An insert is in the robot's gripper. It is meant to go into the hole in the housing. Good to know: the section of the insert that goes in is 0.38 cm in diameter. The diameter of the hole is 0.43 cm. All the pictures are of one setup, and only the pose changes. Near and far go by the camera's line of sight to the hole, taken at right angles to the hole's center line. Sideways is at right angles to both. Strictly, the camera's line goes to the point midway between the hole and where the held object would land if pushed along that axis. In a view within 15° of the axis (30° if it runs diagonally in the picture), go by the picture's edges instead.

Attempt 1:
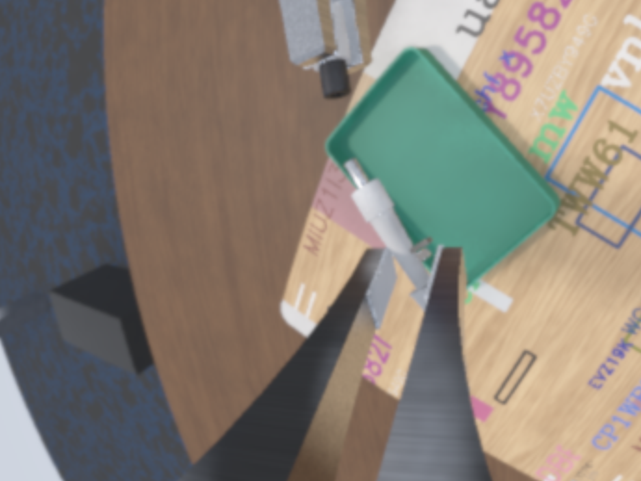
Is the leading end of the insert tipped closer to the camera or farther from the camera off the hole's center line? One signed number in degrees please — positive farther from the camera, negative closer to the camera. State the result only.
-0.1

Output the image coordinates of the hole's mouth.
[337, 95]

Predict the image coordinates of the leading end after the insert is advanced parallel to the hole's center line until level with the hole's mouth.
[337, 98]

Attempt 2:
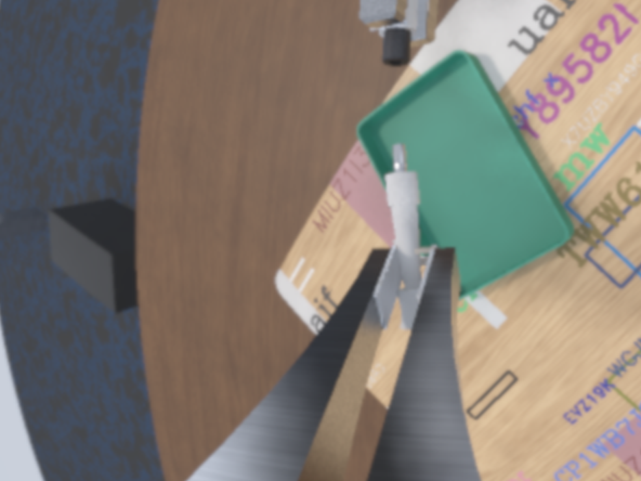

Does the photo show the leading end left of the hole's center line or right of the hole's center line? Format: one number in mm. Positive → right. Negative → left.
1.5

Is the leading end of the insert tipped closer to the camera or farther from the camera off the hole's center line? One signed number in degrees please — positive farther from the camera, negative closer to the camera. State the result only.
-0.3

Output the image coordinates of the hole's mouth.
[396, 62]

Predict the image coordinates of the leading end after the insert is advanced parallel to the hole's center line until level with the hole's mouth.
[400, 66]

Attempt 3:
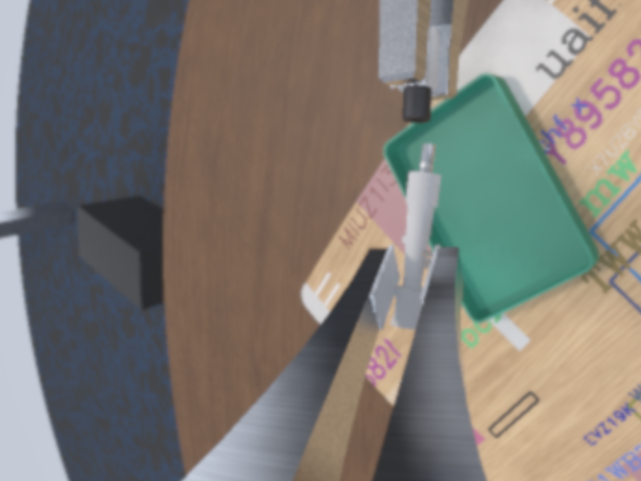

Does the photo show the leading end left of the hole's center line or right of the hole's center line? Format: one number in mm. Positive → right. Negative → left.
4.1

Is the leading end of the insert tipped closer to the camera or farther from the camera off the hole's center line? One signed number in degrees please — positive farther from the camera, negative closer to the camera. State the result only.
-2.7

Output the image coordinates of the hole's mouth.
[416, 120]

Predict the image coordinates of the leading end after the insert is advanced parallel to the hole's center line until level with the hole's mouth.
[430, 121]

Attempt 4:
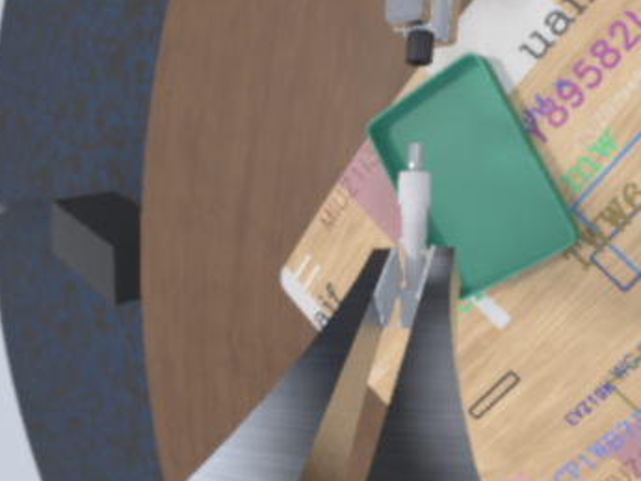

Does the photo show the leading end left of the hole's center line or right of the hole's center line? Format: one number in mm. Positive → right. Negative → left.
0.0

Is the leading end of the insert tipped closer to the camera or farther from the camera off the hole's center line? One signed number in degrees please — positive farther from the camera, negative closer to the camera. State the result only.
0.0

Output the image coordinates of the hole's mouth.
[419, 63]

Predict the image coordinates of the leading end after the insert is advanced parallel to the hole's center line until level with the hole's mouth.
[419, 63]

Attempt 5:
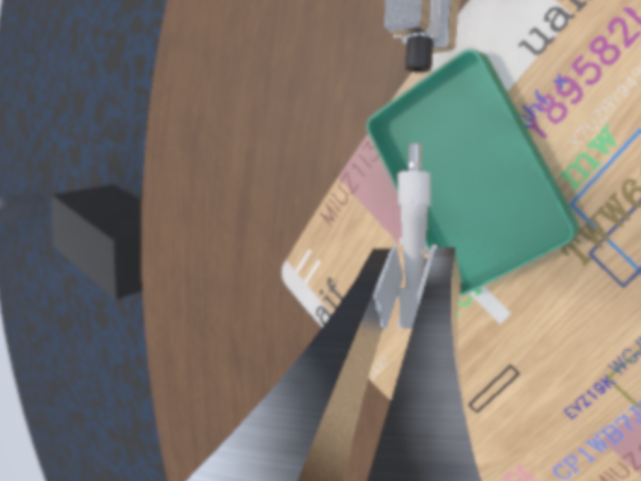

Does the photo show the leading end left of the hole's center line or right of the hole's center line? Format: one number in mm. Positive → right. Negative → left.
-0.1

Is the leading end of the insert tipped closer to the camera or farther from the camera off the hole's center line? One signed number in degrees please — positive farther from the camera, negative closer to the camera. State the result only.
2.2

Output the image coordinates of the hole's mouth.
[418, 69]

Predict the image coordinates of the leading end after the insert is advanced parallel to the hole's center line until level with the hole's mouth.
[418, 68]
